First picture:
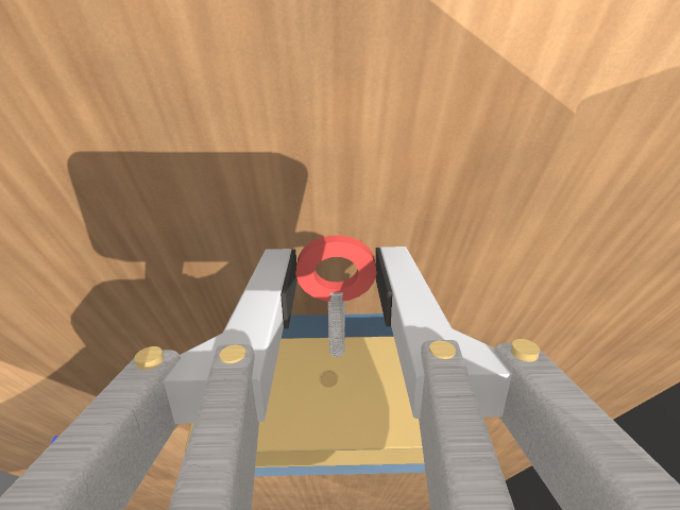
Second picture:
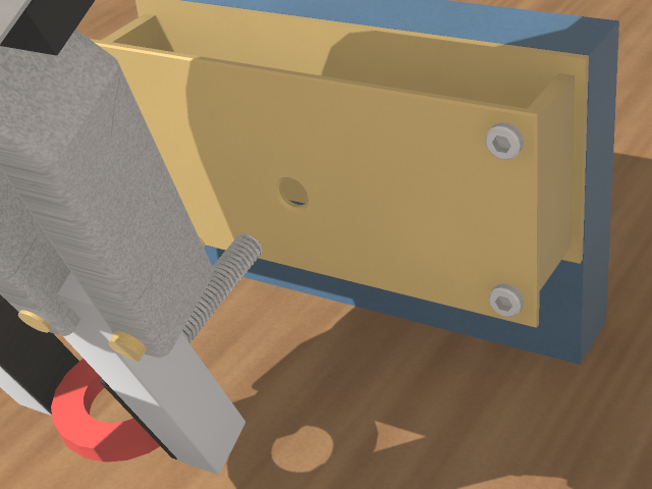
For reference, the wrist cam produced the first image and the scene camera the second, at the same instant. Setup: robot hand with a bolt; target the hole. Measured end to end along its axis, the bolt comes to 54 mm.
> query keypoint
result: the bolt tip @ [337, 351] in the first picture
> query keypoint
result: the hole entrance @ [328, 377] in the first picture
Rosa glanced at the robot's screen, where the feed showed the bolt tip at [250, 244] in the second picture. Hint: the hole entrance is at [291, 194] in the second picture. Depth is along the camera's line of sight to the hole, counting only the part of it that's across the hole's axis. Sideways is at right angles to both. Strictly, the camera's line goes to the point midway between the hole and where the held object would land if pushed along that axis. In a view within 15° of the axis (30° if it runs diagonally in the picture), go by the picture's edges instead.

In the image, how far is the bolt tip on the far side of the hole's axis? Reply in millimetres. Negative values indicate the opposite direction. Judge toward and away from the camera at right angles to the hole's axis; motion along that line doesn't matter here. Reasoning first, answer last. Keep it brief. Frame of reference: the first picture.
The first picture: leading end at [337, 351], hole at [328, 377]
The second picture: leading end at [250, 244], hole at [291, 194]
Let g be the gap along the axis, d the offset away from the first picture's camera, and s the offset to the right in the first picture
s ≈ 3.7 mm
In the first picture it looks 9.5 mm out along the axis: 0.39 g + 0.92 d - 0.03 s = 9.5
In the second picture it looks 12.5 mm out along the axis: 0.7 g + 0.49 d + 0.52 s = 12.5
Solving: g = 11.1 mm, d = 5.7 mm
Answer: 5.7
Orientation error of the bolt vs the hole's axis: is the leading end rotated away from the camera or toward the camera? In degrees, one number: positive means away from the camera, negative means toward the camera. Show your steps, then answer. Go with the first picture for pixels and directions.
Leading end at [337, 351]
50 mm back along its center line: [336, 249]
If it were straight, that would be at [335, 271]
The difference has a component of 22.7 px away from the camera
At about 2.62 px/mm, that's 22.7 / 2.62 = 8.7 mm
Its back end leans asin(8.7 / 50) = 10° that way, so its leading end points toward the camera
Answer: -10
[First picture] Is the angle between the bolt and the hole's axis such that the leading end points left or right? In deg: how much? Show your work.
Leading end at [337, 351]
50 mm back along its center line: [336, 249]
If it were straight, that would be at [335, 271]
The difference has a component of 2.1 px right
At about 3.41 px/mm, that's 2.1 / 3.41 = 0.6 mm
Its back end leans asin(0.6 / 50) = 1° that way, so its leading end points left
Answer: Left, 1°
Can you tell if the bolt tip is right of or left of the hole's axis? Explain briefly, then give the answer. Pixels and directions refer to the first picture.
Leading end at [337, 351], hole at [328, 377]
Gap along the axis ≈ 11.0 mm
Pushed straight in, it lands at [337, 363]
Its miss has a component of 9.2 px right
Scale that way ≈ 2.48 px/mm
Offset = 9.2 / 2.48 = 3.7 mm
Answer: Right
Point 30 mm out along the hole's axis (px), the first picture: [326, 341]
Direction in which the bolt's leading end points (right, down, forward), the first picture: [0.00, 0.77, 0.64]
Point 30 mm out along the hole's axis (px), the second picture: [204, 273]
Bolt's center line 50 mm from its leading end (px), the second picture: [97, 432]
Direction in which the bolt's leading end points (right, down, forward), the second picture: [0.48, -0.64, 0.60]
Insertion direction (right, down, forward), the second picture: [0.50, -0.50, 0.71]
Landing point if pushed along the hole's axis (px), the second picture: [279, 216]
